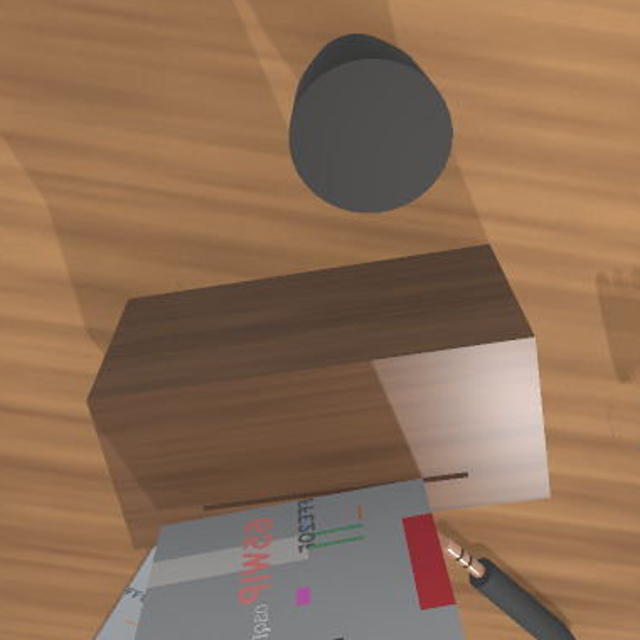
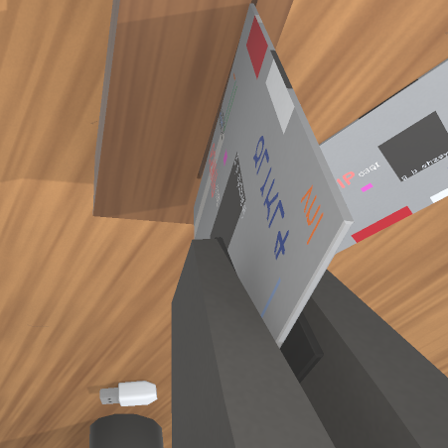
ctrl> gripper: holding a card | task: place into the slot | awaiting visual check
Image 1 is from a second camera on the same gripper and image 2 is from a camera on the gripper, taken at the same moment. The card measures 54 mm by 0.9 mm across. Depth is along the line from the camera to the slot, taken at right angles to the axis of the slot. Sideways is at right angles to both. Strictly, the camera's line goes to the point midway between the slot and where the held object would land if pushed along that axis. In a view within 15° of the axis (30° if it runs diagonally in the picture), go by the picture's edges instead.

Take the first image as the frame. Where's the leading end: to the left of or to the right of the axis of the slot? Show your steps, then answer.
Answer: Leading end at (291, 503), slot at (333, 491)
Gap along the axis ≈ 1.4 mm
Pushed straight in, it lands at (291, 498)
Its miss has a component of 42.5 px to the left
Scale that way ≈ 4.91 px/mm
Offset = 42.5 / 4.91 = 8.7 mm
Final answer: left
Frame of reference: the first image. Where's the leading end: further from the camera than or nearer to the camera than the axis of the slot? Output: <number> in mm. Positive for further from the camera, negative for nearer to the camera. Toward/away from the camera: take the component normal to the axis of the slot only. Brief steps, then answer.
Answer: The first image: leading end at (291, 503), slot at (333, 491)
The second image: leading end at (218, 121), slot at (227, 85)
Let g be the gap along the axis, d the offset away from the first image's camera, and s the offset to the right in the first image
s ≈ -8.7 mm
In the first image it looks 1.9 mm out along the axis: 0.69 g + 0.72 d + 0.03 s = 1.9
In the second image it looks -5.3 mm across the axis (right is positive): 0.67 d + 0.74 s = -5.3
Solving: g = 1.4 mm, d = 1.7 mm
Final answer: 1.7
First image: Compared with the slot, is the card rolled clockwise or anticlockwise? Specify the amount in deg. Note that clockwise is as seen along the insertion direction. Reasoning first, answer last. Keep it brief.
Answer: Across its leading end, its midline runs from (168, 526) to (416, 480)
Matched to the slot, that would run from (167, 523) to (416, 483)
So it's rolled about 2° anticlockwise
Final answer: 2° anticlockwise
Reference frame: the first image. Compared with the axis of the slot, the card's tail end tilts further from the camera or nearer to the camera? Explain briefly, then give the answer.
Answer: If it were straight, the card would be seen about 45° from end-on
It's seen about 37° from end-on
Its tail end leans 45 - 37 = 8° nearer to the camera, so its leading end points further from the camera
Final answer: nearer
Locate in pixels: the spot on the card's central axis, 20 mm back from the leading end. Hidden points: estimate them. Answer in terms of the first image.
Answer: (291, 579)
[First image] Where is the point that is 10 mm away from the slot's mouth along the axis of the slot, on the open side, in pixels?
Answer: (335, 532)
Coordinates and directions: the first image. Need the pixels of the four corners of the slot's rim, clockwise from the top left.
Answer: (207, 505), (462, 472), (463, 477), (208, 510)
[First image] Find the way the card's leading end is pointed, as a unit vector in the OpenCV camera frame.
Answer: [0.00, -0.20, 0.98]
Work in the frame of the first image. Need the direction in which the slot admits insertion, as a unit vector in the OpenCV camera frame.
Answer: [0.02, -0.33, 0.94]
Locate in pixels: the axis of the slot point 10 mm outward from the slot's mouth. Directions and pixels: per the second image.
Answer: (235, 103)
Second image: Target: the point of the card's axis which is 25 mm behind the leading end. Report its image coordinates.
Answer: (224, 167)
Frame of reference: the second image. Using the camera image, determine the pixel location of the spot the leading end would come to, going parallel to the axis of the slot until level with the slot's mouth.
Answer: (218, 119)
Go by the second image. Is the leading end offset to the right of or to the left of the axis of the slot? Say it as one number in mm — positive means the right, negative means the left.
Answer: -5.0
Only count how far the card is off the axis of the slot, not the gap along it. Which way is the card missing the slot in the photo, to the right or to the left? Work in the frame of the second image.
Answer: It's missing it to the left.
